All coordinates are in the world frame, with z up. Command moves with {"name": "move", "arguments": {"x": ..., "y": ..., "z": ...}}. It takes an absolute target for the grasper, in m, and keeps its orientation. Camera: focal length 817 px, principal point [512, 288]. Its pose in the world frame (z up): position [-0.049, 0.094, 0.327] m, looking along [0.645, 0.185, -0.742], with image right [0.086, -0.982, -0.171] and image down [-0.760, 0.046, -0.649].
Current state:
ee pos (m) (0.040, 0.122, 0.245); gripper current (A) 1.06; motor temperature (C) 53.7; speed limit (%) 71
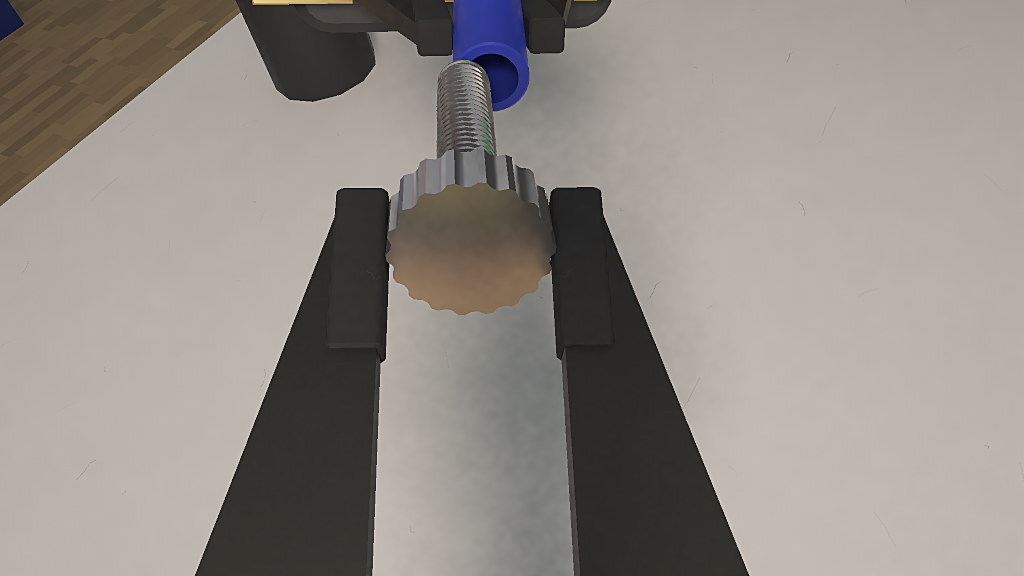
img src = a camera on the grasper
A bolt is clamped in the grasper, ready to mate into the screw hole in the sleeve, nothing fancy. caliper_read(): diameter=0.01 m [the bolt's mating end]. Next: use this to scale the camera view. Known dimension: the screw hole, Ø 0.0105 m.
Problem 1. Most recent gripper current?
1.06 A
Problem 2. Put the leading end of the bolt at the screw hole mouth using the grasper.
{"name": "move", "arguments": {"x": 0.043, "y": 0.117, "z": 0.244}}
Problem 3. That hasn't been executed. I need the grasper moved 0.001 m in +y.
{"name": "move", "arguments": {"x": 0.040, "y": 0.123, "z": 0.245}}
